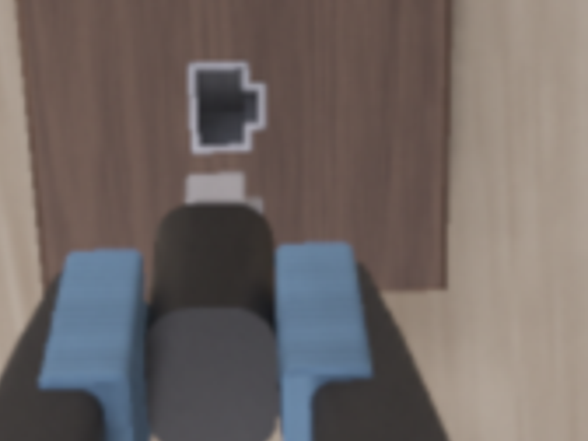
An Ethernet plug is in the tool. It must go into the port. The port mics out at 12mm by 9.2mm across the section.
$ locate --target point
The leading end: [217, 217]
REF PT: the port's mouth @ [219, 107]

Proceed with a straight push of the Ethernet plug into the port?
Yes. It's lined up and straight, so push it straight in.
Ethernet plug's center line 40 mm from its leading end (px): [212, 373]
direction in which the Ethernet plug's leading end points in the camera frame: [0.00, -0.42, 0.91]
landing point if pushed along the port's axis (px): [219, 107]
